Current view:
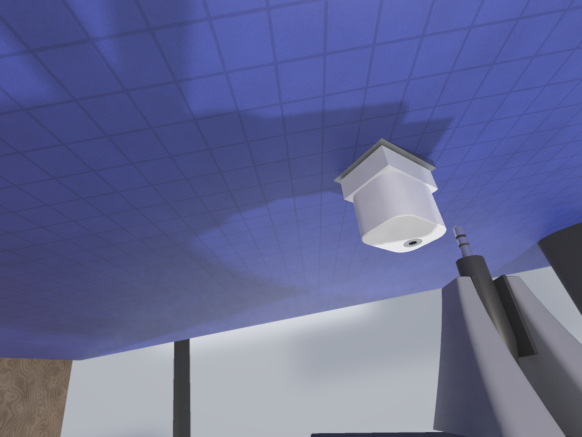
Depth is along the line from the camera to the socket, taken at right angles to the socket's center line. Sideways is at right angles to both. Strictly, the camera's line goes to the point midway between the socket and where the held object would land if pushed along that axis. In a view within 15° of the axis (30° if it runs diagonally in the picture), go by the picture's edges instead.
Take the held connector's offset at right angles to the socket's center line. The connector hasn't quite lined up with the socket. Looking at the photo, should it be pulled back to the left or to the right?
It should be pulled back to the left.
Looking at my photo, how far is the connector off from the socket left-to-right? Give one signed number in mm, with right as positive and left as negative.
+19 mm
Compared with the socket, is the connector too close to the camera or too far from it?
Too close
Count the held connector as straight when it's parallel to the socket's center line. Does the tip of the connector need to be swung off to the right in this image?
No.
